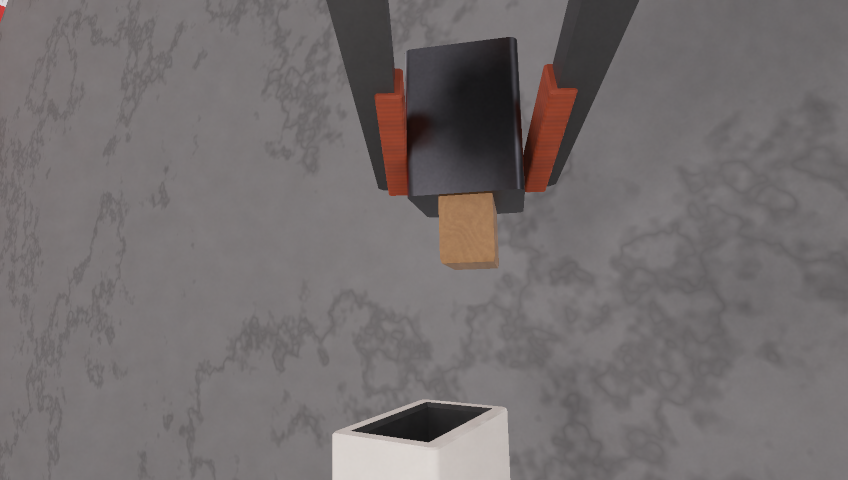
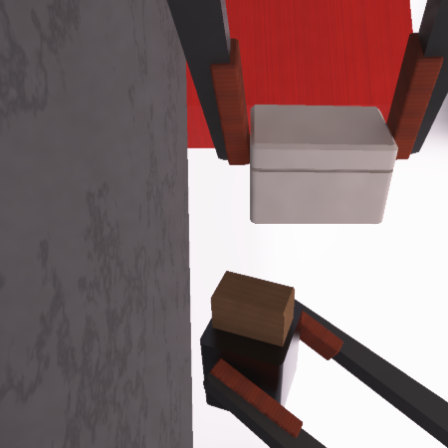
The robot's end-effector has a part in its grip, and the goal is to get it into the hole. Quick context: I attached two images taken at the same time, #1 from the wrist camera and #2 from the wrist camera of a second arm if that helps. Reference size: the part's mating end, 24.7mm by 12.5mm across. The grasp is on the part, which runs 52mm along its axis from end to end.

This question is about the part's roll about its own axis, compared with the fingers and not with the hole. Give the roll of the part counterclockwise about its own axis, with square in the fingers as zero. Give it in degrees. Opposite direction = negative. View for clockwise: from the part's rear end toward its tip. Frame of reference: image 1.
-10
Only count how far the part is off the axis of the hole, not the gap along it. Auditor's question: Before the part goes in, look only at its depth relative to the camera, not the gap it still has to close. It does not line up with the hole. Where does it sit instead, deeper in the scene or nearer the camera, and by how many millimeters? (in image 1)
Deeper in the scene, 13 mm
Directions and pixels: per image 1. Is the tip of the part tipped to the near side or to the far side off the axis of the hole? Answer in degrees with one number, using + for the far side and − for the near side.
0
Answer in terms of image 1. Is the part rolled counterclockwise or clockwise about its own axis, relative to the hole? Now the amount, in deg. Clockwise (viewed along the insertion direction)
19° counterclockwise
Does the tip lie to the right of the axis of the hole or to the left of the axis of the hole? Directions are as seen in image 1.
right
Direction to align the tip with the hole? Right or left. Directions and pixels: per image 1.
left
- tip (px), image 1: x=472, y=266
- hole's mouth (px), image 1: x=427, y=418
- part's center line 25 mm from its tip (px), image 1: x=468, y=169
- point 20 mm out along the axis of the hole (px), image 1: x=425, y=324
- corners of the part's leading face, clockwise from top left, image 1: x=441, y=263, x=493, y=261, x=497, y=268, x=454, y=270
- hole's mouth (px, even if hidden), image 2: x=313, y=199
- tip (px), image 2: x=253, y=291
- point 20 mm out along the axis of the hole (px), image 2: x=307, y=250
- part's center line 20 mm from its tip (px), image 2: x=253, y=330
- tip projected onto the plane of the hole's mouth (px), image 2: x=253, y=207
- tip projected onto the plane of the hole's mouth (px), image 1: x=477, y=404
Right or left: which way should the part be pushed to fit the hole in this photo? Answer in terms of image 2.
It should be pushed to the right.
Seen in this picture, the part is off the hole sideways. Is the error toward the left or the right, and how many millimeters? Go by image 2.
Toward the left, 17 mm
